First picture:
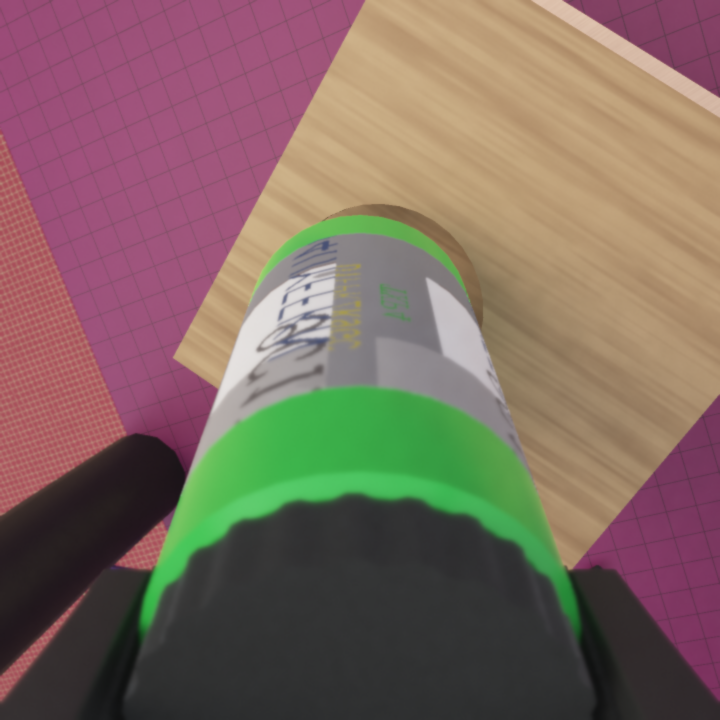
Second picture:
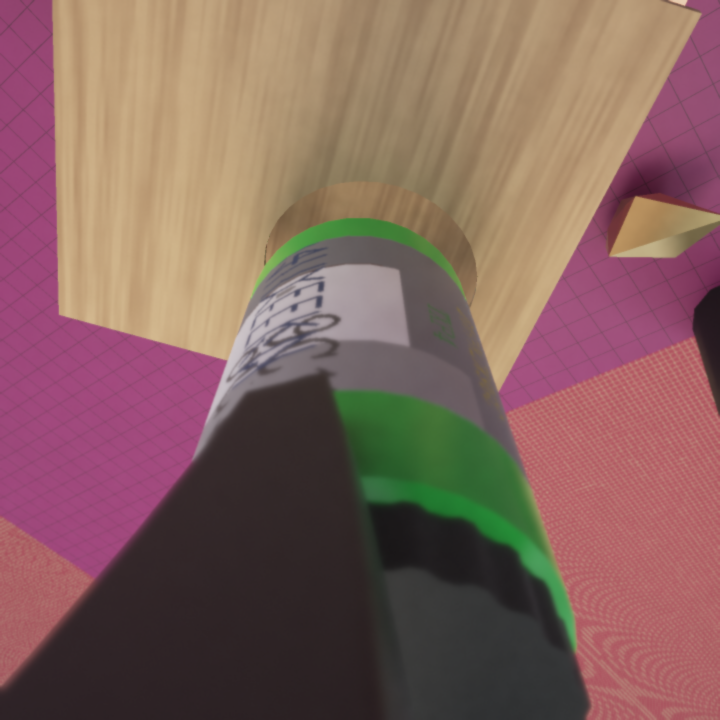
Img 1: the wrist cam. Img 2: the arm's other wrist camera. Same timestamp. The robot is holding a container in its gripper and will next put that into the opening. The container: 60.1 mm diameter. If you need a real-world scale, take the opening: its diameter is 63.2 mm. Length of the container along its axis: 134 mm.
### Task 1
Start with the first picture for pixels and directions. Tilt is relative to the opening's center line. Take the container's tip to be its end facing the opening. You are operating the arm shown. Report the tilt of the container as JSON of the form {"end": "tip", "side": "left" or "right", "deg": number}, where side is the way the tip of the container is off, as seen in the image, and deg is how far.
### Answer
{"end": "tip", "side": "left", "deg": 13}
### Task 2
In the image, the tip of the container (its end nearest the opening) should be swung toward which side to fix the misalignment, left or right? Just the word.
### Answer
right
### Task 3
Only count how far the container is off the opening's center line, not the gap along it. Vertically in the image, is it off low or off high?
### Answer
High
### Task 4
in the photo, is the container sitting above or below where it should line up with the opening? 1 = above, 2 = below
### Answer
1
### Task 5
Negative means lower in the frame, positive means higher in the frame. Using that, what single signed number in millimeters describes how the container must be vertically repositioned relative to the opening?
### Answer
-1 mm
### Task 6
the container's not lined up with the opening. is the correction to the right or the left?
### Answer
to the right
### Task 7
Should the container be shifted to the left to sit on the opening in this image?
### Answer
No
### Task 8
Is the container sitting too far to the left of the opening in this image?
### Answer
Yes
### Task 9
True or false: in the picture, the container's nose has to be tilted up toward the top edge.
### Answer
False
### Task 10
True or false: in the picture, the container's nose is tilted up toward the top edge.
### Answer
True
